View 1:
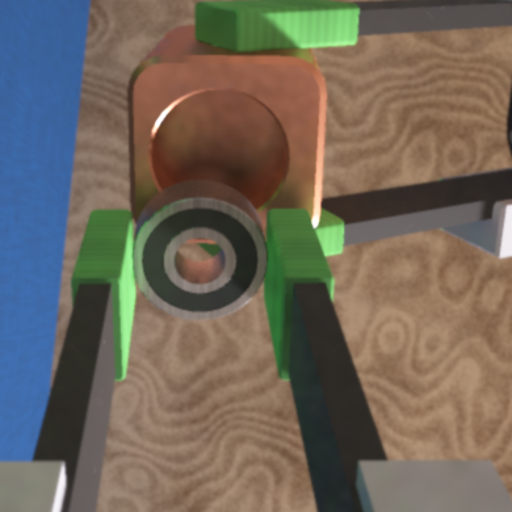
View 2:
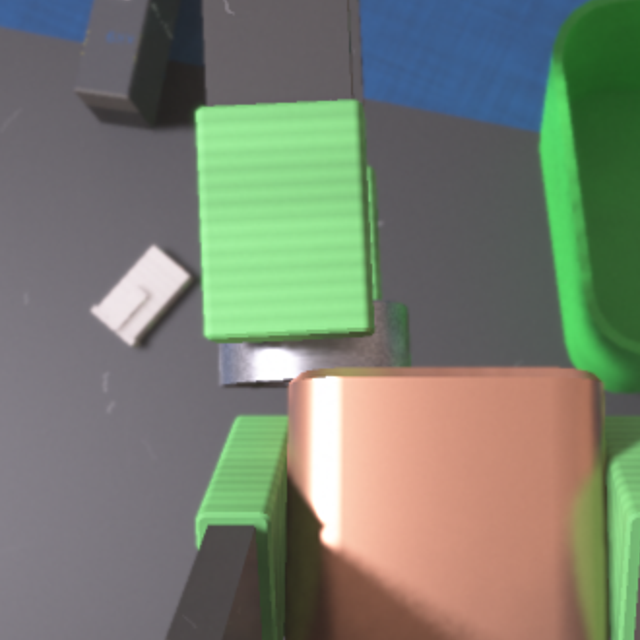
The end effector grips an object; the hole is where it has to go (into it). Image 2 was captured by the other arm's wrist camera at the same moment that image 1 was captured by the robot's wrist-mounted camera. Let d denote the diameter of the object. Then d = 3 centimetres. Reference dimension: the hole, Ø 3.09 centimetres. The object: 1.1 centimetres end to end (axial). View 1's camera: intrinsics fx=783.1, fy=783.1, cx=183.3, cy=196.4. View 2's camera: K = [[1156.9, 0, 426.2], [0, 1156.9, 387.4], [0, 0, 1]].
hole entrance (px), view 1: (218, 157)
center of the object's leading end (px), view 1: (199, 239)
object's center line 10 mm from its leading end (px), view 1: (199, 258)
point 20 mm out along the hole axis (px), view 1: (213, 185)
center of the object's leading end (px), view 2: (316, 382)
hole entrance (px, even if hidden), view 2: (440, 389)
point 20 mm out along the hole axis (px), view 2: (440, 262)
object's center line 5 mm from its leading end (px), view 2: (315, 350)
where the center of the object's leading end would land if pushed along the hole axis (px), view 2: (316, 392)
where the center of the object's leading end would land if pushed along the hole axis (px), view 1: (199, 236)
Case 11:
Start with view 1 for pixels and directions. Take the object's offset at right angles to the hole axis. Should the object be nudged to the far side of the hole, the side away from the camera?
No
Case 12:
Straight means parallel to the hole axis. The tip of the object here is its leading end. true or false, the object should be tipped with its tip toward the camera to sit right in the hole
false
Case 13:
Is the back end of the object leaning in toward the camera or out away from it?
away
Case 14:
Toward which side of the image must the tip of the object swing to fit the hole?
Right
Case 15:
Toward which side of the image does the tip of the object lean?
Left
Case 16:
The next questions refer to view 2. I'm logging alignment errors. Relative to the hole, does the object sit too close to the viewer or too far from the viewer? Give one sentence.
It sits too far from the viewer.
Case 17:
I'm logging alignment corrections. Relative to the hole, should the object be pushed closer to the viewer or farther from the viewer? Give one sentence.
It should be pushed closer to the viewer.
